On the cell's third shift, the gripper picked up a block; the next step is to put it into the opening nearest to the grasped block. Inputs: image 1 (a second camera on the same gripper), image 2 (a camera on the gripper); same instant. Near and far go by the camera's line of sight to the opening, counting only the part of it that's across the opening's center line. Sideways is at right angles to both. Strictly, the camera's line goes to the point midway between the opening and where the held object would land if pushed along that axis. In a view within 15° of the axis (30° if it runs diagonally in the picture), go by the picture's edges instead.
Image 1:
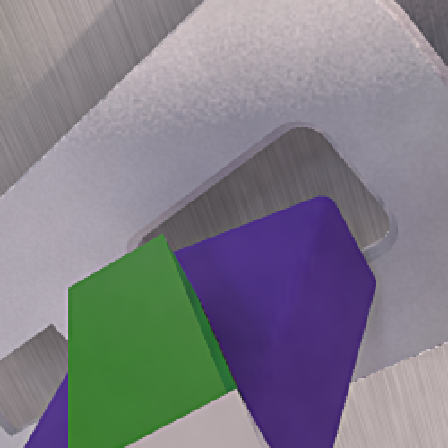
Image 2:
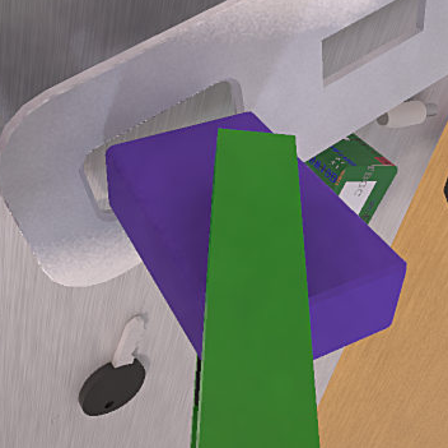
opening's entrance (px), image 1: (249, 244)
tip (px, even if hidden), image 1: (244, 277)
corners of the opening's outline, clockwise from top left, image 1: (125, 252), (304, 120), (398, 235), (206, 342)
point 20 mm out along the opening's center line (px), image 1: (202, 314)
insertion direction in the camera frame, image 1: [0.47, -0.64, 0.61]
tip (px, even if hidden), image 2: (181, 156)
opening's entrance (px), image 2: (169, 150)
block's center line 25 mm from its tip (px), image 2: (230, 219)
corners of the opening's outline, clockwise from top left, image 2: (81, 161), (234, 78), (244, 142), (106, 222)
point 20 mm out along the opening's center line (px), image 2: (213, 197)
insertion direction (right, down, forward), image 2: [-0.55, -0.54, 0.64]
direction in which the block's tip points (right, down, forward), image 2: [-0.46, -0.53, 0.72]
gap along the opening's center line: 6.2 mm
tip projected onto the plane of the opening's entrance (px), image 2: (168, 143)
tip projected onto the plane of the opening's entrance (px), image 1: (258, 256)

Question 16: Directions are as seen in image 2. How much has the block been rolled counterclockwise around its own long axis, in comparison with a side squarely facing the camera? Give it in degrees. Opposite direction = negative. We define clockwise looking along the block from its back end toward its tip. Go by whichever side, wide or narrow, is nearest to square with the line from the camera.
-30

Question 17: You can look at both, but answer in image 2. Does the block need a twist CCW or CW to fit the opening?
It needs a 14° twist CCW.

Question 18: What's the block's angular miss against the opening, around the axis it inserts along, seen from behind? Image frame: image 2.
14 degrees clockwise

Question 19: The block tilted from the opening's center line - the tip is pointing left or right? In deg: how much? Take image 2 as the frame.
3° right

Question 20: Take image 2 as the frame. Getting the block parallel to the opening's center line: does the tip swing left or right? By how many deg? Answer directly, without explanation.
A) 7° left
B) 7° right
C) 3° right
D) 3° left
D

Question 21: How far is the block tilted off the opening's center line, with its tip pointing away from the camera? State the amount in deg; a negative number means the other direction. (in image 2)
6

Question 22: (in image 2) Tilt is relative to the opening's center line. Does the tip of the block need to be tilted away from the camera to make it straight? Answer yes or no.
no

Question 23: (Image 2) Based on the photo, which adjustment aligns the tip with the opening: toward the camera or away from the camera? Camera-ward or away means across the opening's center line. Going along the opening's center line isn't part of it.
away

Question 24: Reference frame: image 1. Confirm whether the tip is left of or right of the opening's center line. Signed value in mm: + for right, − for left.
2.3

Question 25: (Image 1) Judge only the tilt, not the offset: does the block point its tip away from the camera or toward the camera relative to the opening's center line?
away
